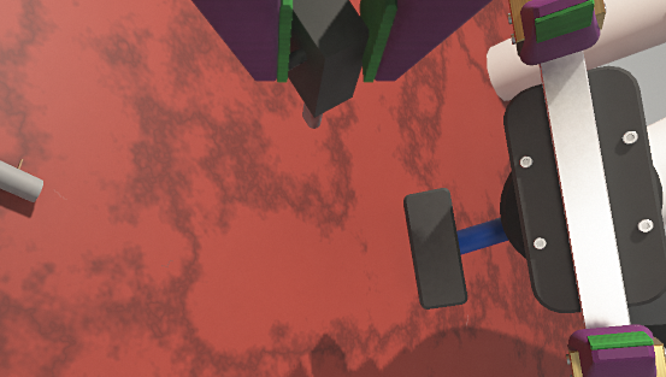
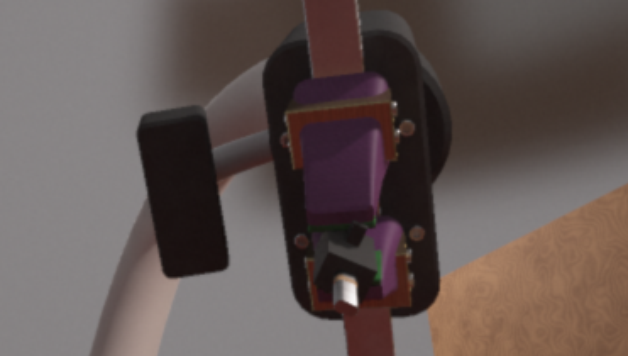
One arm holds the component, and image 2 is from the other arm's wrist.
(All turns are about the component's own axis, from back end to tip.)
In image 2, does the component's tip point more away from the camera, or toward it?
Toward
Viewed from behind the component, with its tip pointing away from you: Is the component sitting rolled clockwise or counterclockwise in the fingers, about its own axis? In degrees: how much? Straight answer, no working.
Counterclockwise, 30°
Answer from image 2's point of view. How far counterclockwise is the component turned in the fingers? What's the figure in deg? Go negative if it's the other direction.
-30
